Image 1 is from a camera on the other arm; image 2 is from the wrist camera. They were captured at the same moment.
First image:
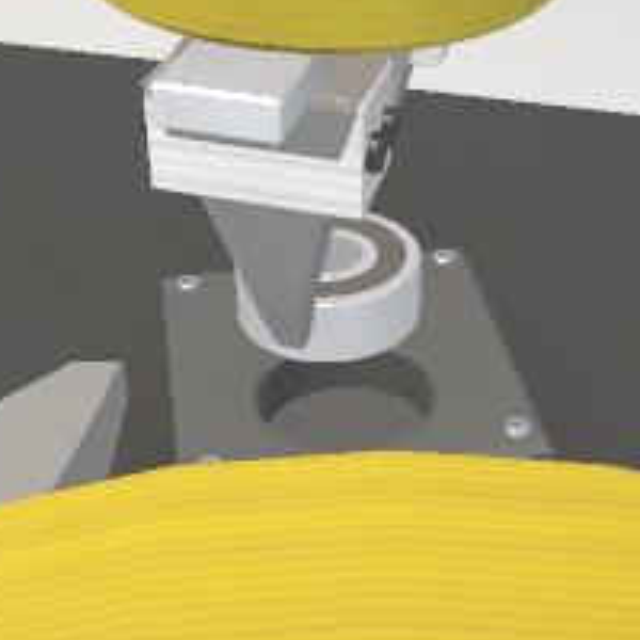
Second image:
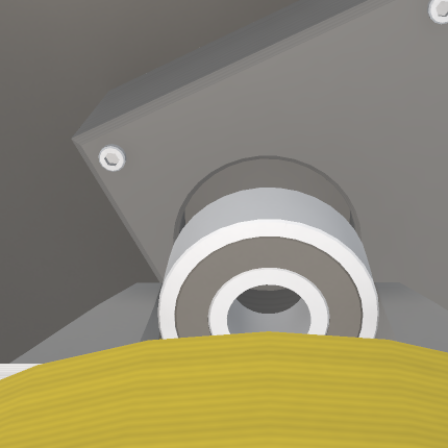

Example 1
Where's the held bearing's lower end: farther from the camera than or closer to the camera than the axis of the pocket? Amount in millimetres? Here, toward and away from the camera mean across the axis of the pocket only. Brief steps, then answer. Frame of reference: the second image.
The second image: leading end at (268, 281), pocket at (267, 245)
The first image: leading end at (329, 308), pocket at (346, 391)
Let g be the gap along the axis, d the offset away from the second image's camera, and s the offset to the right in the second image
s ≈ 0.2 mm
In the second image it looks 5.8 mm out along the axis: 0.45 g + 0.89 d = 5.8
In the first image it looks 15.0 mm out along the axis: 0.79 g - 0.17 d + 0.59 s = 15.0
Solving: g = 18.3 mm, d = -2.7 mm
Answer: 2.7 mm closer
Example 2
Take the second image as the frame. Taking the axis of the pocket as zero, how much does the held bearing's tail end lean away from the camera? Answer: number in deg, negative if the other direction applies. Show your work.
Leading end at (268, 281)
10 mm back along its center line: (268, 314)
If it were straight, that would be at (268, 315)
The difference has a component of 0.0 px closer to the camera
At about 5.65 px/mm, that's 0.0 / 5.65 = 0.0 mm
Its tail end leans asin(0.0 / 10) = 0° that way
Answer: 0
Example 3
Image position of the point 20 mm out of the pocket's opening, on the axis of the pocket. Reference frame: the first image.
(343, 303)
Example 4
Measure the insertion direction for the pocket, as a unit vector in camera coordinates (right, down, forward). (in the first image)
[-0.01, 0.80, 0.59]
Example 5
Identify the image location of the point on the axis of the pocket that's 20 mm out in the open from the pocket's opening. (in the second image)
(267, 301)
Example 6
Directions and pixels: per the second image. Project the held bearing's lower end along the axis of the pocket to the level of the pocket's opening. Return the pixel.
(268, 232)
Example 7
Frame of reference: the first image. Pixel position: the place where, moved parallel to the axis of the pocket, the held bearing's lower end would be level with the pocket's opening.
(332, 389)
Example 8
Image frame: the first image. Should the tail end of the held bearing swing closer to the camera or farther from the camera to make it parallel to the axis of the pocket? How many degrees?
0 degrees
